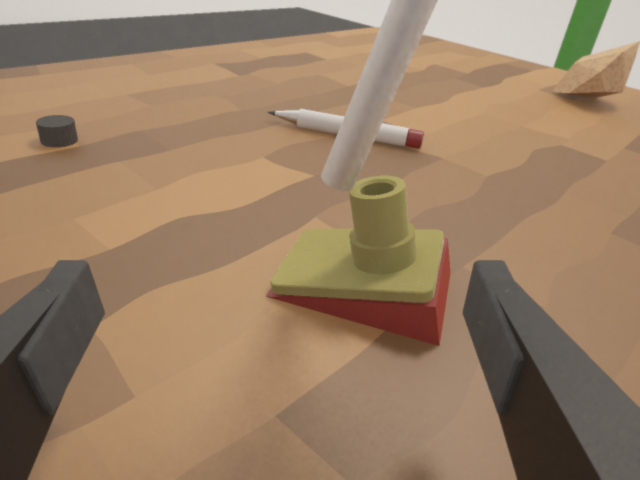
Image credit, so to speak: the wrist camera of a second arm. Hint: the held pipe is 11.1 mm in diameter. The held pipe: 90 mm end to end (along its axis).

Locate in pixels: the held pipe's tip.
(337, 180)
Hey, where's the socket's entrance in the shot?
(376, 186)
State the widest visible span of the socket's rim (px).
34 px
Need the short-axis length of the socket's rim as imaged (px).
14 px
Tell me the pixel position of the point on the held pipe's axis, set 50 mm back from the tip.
(403, 26)
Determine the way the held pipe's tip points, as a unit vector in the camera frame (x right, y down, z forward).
[-0.33, 0.74, 0.58]
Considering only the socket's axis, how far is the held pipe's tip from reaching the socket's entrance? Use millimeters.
5 mm
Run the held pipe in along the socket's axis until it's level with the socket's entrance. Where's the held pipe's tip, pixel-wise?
(339, 193)
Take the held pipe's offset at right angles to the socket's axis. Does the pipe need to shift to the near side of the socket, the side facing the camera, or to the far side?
far
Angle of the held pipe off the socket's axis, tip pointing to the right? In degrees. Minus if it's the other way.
-28
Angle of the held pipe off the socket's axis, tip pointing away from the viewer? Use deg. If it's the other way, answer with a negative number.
9
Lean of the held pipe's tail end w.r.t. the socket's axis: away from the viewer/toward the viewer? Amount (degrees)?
Toward, 9°
